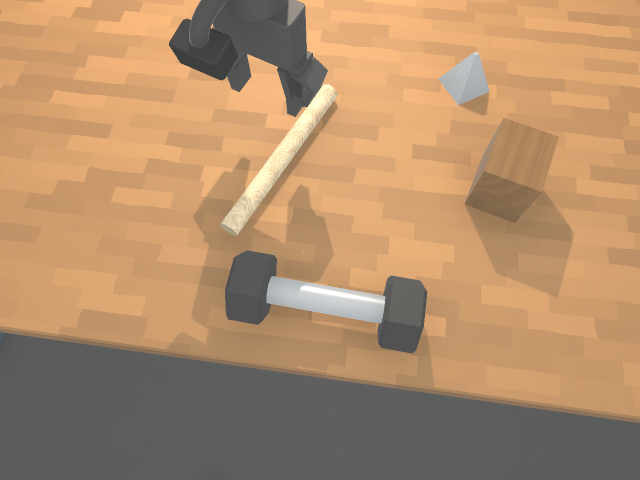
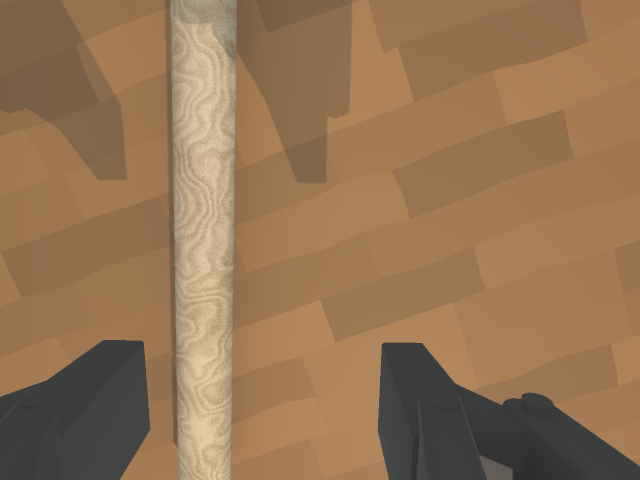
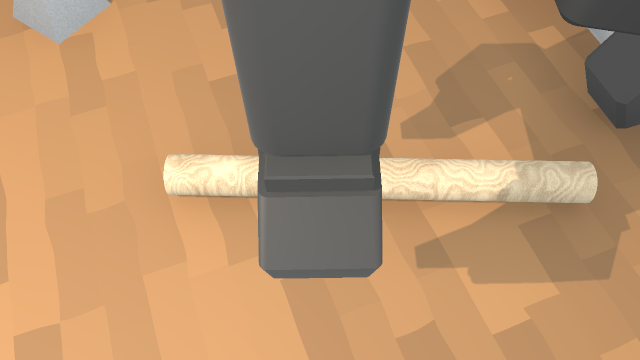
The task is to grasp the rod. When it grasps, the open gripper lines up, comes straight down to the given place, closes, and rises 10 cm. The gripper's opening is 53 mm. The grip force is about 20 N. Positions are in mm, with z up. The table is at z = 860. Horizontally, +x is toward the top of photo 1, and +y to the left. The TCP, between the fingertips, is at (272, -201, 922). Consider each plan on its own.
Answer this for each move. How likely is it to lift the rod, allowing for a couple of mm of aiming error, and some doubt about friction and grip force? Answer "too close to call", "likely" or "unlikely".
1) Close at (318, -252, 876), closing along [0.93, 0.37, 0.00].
unlikely
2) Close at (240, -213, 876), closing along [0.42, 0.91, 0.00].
unlikely
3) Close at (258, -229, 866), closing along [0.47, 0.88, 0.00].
likely
